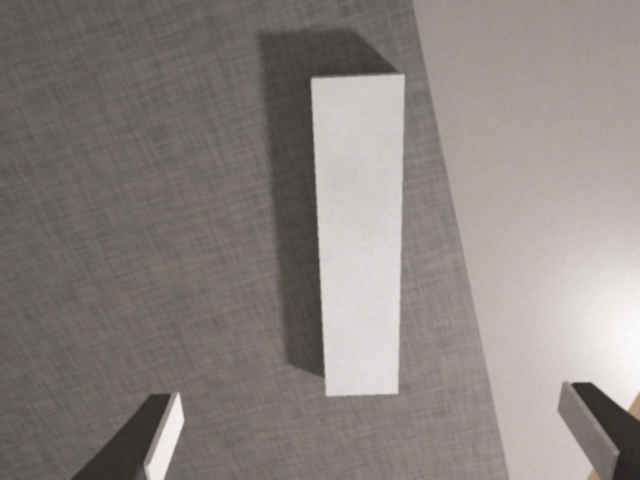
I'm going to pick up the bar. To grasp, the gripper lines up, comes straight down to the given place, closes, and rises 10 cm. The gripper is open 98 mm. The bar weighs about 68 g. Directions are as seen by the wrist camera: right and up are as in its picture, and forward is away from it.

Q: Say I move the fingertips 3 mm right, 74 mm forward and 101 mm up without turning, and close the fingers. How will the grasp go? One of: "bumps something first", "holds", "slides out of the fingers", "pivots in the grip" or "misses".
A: holds
